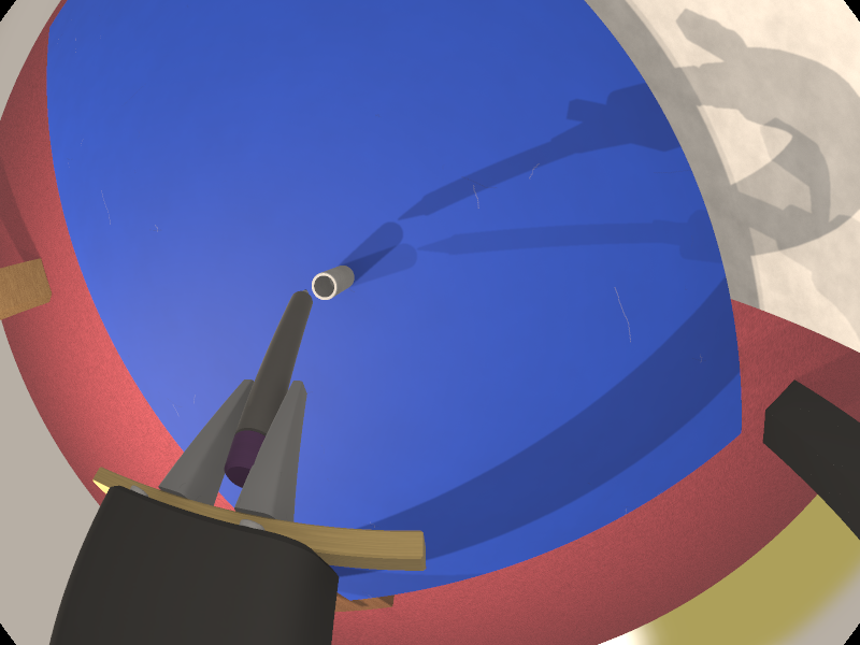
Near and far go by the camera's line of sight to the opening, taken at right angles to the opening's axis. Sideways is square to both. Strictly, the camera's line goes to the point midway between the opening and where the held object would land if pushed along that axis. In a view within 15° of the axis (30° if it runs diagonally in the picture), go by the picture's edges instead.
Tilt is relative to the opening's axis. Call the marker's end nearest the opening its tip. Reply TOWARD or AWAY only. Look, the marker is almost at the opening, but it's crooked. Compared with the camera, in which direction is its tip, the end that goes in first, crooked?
AWAY
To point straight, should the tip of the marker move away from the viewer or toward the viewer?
toward
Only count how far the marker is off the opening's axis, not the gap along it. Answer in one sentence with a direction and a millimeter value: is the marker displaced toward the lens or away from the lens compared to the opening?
It is displaced 6 mm away from the lens.
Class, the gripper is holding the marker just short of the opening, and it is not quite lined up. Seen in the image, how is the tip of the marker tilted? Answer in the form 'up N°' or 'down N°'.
up 16°
